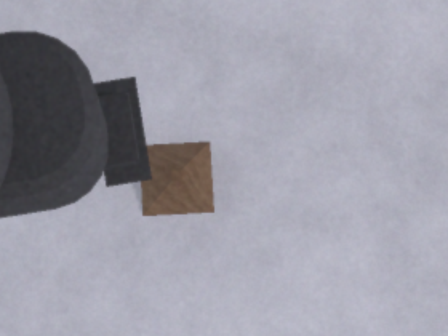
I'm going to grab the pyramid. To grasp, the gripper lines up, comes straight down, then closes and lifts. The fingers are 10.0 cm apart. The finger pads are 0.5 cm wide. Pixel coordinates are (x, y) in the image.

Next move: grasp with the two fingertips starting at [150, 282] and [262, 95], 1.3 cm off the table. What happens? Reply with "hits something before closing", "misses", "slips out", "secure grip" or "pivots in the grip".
misses
